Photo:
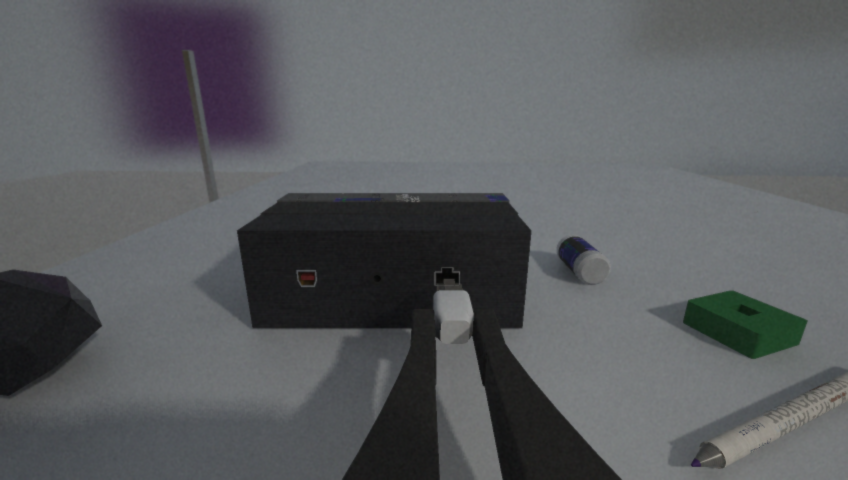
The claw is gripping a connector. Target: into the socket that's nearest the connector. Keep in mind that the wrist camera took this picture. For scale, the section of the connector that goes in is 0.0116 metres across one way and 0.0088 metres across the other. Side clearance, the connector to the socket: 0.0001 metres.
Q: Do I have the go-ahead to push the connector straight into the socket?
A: Yes. It's lined up and straight, so push it straight in.
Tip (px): (448, 289)
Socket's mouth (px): (447, 278)
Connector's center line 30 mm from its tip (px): (453, 322)
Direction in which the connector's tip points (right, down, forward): [0.00, -0.32, 0.95]
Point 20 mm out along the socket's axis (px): (449, 296)
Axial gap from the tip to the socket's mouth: 12 mm
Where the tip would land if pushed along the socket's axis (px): (447, 278)
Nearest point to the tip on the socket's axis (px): (448, 289)
